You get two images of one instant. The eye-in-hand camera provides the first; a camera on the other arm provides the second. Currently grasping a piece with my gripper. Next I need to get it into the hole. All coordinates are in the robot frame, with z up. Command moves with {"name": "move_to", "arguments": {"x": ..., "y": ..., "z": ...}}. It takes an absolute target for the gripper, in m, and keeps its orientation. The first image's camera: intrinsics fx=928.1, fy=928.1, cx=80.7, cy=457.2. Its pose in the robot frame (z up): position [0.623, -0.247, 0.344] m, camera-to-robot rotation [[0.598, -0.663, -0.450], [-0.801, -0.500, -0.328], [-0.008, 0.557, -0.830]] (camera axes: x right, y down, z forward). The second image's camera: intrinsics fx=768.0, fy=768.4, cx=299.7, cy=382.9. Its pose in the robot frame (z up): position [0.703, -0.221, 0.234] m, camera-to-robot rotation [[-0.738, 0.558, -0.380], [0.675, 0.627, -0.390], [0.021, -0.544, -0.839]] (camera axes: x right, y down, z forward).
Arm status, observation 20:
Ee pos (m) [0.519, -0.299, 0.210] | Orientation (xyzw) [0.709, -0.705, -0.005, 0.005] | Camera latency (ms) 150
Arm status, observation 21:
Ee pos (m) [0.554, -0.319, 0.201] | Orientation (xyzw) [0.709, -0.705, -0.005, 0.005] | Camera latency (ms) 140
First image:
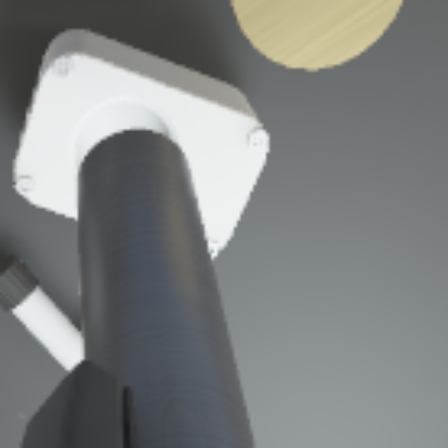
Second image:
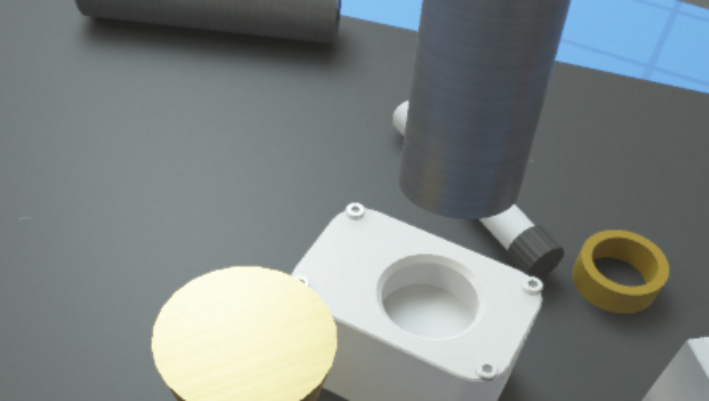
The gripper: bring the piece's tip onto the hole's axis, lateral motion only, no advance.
{"name": "move_to", "arguments": {"x": 0.548, "y": -0.322, "z": 0.201}}
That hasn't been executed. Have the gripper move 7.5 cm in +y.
{"name": "move_to", "arguments": {"x": 0.554, "y": -0.244, "z": 0.201}}
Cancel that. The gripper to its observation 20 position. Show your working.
Now at [0.554, -0.319, 0.201]
Move by [-0.035, 0.020, 0.009]
x: 0.554 - 0.035 = 0.519
y: -0.319 + 0.020 = -0.299
z: 0.201 + 0.009 = 0.210
=> {"name": "move_to", "arguments": {"x": 0.519, "y": -0.299, "z": 0.210}}
